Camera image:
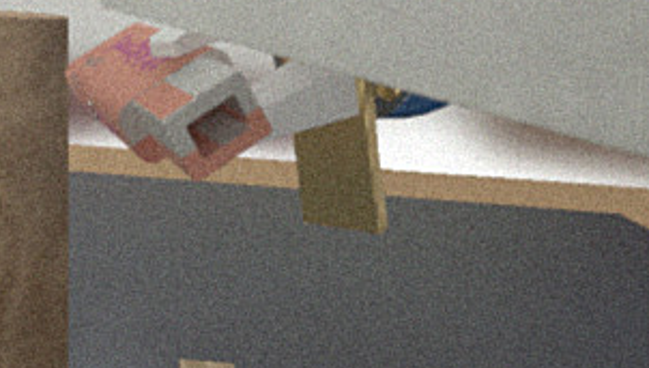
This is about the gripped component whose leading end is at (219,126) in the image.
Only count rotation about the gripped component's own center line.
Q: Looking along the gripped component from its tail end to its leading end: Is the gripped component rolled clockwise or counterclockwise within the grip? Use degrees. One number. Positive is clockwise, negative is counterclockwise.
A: 20.8
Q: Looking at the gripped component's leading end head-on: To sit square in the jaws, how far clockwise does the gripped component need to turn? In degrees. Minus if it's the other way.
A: 20.8
